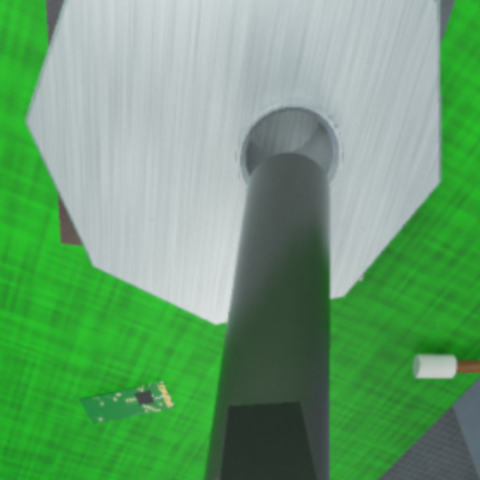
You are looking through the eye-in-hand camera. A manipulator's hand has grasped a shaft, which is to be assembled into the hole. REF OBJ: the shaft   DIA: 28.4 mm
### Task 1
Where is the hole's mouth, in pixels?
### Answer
(289, 160)
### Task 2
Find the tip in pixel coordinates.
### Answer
(288, 194)
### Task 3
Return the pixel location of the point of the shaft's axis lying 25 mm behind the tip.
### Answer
(284, 238)
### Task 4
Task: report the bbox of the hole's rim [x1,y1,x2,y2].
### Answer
[245, 113, 333, 203]
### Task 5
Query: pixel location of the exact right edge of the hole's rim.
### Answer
(333, 149)
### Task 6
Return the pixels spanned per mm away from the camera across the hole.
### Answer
2.9
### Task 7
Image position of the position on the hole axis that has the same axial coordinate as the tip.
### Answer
(292, 177)
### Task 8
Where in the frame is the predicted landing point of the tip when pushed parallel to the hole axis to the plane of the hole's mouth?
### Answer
(285, 176)
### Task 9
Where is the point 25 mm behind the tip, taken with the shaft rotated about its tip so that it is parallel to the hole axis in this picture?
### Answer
(294, 230)
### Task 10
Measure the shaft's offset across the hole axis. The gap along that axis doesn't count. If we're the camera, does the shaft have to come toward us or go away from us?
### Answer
toward us
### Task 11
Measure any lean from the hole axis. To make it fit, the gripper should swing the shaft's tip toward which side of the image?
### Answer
Left
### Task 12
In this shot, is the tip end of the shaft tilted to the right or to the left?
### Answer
It's tilted to the right.
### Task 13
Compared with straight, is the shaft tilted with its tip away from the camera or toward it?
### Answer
It's tilted with its tip toward the camera.
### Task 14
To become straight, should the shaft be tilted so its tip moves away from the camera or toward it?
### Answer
It should be tilted so its tip moves away from the camera.
